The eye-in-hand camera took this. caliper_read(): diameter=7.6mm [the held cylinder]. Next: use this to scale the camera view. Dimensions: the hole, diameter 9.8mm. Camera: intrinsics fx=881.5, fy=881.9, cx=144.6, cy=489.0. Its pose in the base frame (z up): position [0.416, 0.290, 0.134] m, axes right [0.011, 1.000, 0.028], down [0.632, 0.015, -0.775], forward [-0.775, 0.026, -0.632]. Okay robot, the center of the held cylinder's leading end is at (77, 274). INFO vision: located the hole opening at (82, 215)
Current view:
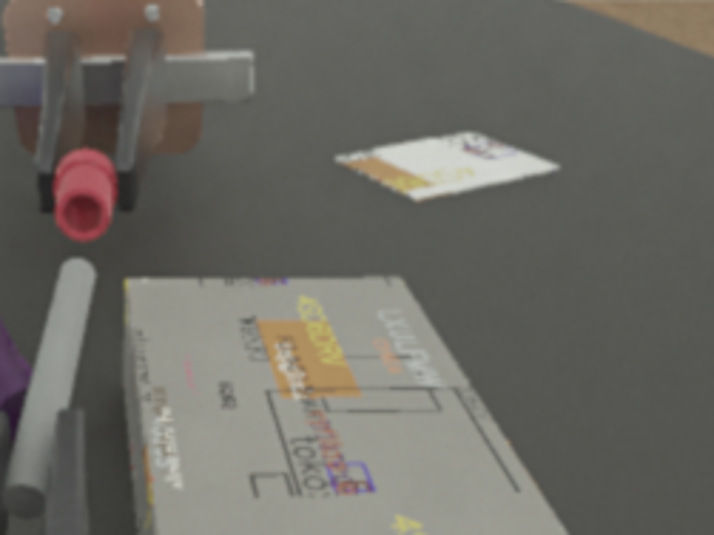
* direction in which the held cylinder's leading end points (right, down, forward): [0.06, -0.66, 0.74]
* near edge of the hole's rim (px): (84, 196)

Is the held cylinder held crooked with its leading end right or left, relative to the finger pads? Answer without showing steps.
right

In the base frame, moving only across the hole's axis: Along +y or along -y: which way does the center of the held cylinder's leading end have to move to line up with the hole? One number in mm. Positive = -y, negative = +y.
0

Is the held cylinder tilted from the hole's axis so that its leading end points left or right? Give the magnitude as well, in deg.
right, 3 degrees

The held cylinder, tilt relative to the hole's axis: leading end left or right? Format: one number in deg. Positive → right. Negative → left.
3

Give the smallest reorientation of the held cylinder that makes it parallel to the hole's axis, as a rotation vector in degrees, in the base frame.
[0, -3, 4]

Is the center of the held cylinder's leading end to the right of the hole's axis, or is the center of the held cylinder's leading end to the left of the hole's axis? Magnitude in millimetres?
0 mm
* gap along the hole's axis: 29 mm
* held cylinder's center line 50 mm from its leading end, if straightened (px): (64, 395)
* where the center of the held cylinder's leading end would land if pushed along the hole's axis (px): (83, 222)
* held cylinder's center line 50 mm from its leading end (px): (46, 407)

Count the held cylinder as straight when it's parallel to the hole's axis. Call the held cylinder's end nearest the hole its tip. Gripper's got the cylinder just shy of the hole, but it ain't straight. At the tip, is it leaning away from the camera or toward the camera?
Toward
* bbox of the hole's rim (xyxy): [63, 196, 102, 234]

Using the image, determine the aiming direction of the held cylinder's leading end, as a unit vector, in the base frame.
[-1.00, 0.07, 0.05]
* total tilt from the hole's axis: 5 degrees
